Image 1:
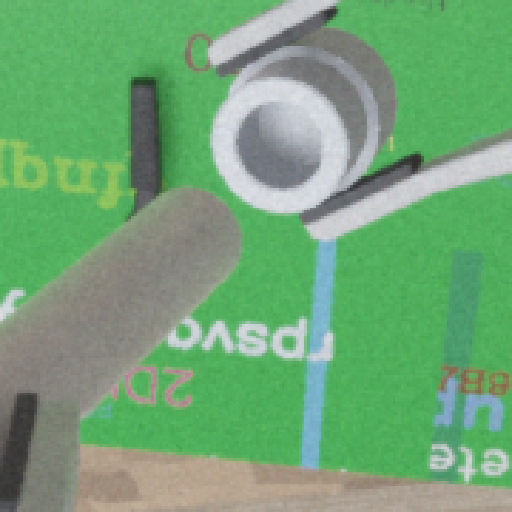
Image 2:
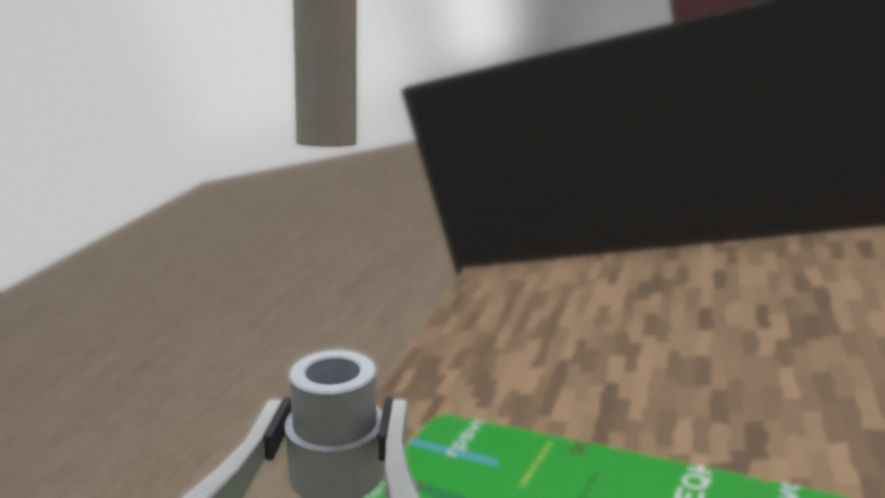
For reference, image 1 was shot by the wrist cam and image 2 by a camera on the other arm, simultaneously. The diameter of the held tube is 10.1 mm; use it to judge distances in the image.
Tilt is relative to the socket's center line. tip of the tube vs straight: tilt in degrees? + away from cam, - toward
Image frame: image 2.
-4°
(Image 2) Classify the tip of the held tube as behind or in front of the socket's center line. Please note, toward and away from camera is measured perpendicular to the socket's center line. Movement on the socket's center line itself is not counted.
In front
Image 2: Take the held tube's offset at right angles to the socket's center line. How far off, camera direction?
3.9 mm too close to the camera.
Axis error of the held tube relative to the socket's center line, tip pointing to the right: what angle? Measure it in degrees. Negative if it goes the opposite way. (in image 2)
-2
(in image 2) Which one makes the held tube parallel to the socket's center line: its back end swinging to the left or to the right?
Left
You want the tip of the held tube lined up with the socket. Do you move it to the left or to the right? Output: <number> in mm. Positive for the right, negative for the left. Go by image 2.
-0.5
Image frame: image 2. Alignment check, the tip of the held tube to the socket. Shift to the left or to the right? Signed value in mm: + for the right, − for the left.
-0.5
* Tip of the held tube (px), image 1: (192, 237)
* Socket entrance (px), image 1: (278, 146)
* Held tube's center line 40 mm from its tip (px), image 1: (8, 398)
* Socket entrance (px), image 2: (332, 369)
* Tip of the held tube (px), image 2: (326, 143)
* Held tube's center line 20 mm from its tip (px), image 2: (325, 17)
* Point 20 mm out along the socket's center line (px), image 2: (328, 274)
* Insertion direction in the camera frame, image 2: [-0.02, 0.94, 0.33]
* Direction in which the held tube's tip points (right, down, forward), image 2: [-0.04, 0.97, 0.26]
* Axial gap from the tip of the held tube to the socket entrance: 45.0 mm
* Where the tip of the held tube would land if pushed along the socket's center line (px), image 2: (335, 379)
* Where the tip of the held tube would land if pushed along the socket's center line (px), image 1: (300, 124)
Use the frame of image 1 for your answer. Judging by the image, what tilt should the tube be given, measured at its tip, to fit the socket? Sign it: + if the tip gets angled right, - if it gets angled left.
-4°
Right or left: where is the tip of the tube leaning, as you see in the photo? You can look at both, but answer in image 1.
right
